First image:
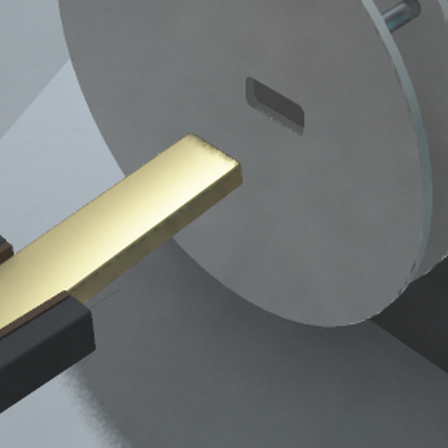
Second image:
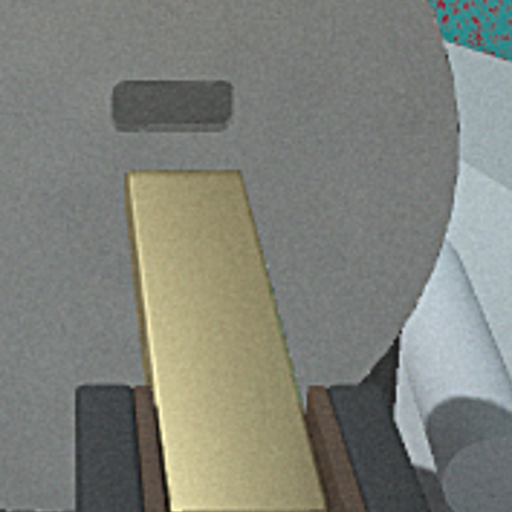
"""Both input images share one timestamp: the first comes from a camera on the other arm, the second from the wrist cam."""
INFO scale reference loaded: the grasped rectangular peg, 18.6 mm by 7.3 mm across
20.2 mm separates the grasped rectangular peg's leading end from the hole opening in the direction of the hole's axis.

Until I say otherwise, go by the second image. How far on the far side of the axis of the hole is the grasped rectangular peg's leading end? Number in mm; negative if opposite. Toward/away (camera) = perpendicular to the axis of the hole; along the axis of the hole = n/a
4.7

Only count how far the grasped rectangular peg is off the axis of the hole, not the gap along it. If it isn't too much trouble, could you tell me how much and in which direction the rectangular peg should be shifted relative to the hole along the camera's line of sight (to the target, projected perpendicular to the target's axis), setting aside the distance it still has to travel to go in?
4.7 mm toward the camera

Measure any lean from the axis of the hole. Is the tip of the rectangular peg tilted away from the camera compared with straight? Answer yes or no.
no

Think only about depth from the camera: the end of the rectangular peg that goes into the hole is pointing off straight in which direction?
Toward the camera

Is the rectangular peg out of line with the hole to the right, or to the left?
left

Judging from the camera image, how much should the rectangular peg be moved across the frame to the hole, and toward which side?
0.8 mm toward the right

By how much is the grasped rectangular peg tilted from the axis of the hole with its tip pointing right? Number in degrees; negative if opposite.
0
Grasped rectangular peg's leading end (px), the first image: [218, 155]
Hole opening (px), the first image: [274, 105]
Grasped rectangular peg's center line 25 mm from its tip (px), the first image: [145, 209]
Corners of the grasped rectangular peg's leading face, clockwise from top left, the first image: [195, 134], [241, 163], [242, 178], [197, 149]
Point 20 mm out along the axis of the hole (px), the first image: [218, 140]
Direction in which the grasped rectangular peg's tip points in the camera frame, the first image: [0.68, -0.56, 0.47]
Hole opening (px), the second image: [172, 106]
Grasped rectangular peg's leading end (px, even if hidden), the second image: [182, 185]
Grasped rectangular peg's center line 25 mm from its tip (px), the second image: [199, 276]
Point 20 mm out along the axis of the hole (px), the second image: [182, 158]
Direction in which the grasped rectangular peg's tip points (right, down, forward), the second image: [-0.02, -0.38, 0.93]
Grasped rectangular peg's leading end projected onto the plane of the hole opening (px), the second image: [172, 131]
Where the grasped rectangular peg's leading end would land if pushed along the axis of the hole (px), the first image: [274, 120]

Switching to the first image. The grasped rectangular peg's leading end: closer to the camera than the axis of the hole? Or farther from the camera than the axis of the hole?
Farther

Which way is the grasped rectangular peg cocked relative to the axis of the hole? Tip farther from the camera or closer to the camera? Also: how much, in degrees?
2° closer

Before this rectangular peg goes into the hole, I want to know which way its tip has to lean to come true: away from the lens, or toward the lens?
Away from the lens
